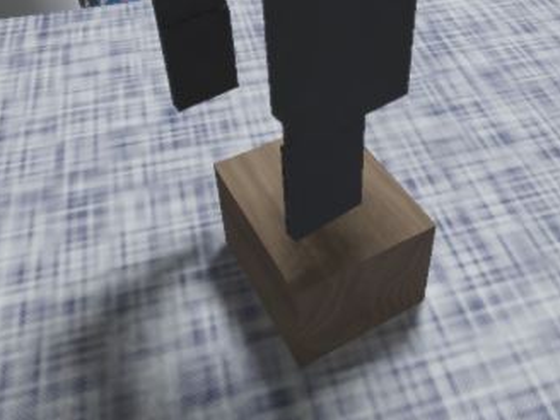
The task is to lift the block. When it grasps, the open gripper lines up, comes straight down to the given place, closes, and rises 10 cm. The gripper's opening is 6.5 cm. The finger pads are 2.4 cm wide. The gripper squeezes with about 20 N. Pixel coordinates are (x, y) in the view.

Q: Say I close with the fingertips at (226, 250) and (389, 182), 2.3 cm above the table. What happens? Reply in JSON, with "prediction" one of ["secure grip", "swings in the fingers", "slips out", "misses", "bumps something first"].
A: {"prediction": "secure grip"}
